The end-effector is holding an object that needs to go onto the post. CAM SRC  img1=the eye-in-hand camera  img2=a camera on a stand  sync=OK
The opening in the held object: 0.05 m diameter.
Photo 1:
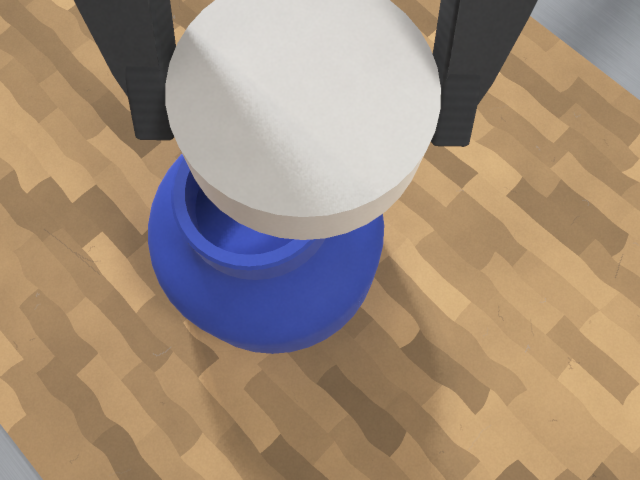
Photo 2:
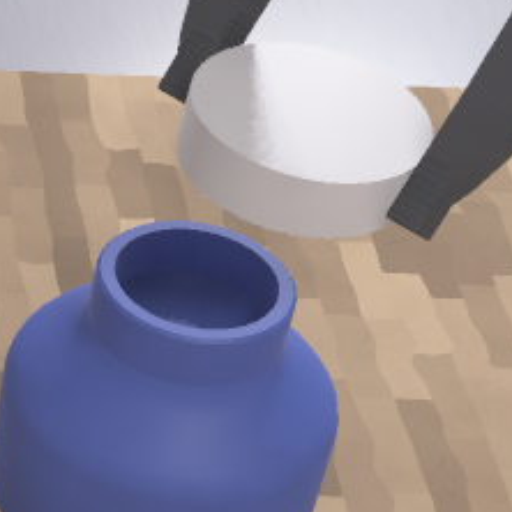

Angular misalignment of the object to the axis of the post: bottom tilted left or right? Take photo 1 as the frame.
Left

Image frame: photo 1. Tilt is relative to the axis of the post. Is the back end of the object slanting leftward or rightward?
It slants rightward.

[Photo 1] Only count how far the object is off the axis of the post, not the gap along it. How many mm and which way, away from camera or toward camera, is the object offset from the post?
5.7 mm toward the camera.

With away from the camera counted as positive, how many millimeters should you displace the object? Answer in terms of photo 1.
5.7 mm

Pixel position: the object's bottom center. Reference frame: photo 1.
(304, 123)

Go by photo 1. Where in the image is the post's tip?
(252, 189)

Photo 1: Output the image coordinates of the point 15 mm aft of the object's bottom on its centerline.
(304, 87)

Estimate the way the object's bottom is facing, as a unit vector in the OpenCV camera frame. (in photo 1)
[-0.03, 0.28, 0.96]

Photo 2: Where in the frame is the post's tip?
(196, 277)

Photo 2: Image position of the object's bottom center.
(293, 165)

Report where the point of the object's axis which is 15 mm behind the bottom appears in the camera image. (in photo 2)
(310, 110)

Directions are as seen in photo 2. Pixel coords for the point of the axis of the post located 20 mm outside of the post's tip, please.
(212, 211)

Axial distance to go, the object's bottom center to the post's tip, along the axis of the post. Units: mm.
43.3 mm

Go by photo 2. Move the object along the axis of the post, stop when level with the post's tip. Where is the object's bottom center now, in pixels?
(253, 313)

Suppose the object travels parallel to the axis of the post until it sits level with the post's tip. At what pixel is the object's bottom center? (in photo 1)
(311, 193)
